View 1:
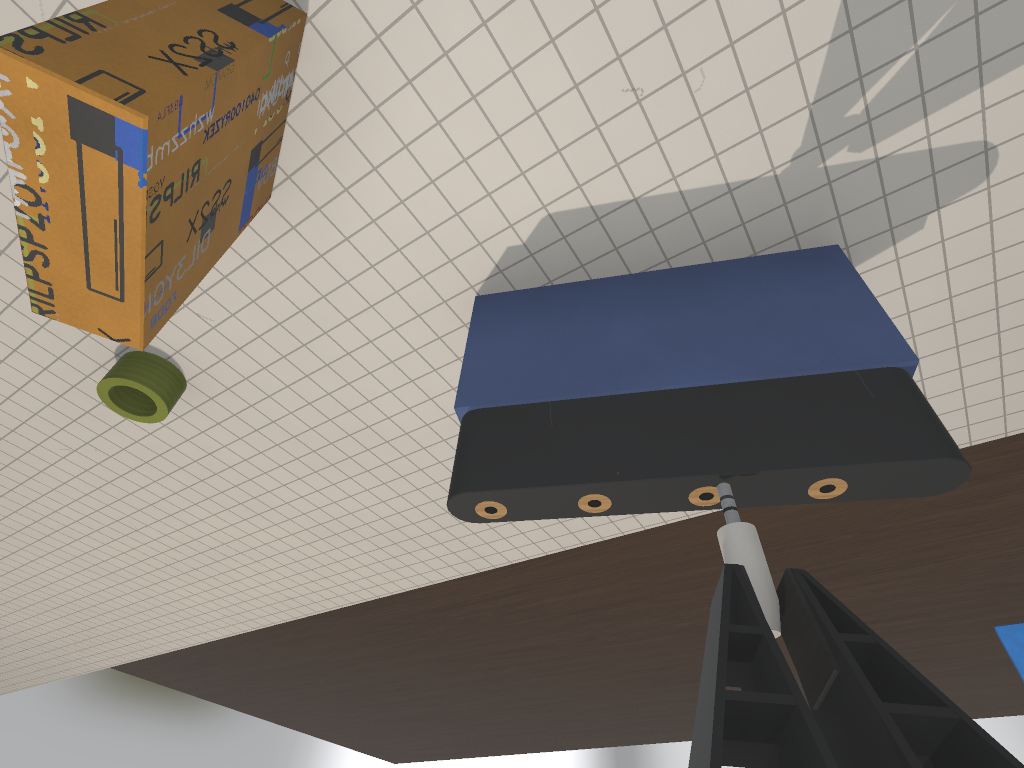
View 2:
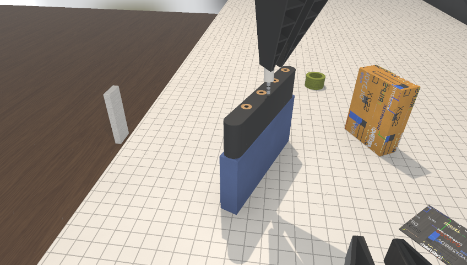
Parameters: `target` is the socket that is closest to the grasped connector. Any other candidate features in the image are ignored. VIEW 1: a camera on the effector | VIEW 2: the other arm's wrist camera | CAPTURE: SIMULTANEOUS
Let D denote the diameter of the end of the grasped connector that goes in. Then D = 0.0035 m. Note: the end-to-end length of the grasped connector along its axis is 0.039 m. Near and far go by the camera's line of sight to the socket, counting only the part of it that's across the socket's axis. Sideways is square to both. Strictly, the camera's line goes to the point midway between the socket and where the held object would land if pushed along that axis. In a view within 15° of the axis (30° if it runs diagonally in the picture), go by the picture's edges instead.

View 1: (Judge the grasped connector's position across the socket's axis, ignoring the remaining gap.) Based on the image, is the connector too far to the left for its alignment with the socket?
No
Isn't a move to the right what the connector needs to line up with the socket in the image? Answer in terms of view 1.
No
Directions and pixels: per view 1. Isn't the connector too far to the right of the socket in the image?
Yes
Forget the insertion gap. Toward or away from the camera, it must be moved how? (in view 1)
Away from the camera
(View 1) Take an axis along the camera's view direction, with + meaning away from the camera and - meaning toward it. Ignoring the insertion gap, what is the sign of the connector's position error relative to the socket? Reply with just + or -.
-
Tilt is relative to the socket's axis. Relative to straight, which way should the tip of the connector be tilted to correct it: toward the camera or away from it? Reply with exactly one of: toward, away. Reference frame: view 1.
away
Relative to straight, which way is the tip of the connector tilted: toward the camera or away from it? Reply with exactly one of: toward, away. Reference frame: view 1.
toward
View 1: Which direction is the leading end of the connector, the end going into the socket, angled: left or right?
left
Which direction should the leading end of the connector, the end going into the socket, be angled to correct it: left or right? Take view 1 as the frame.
right
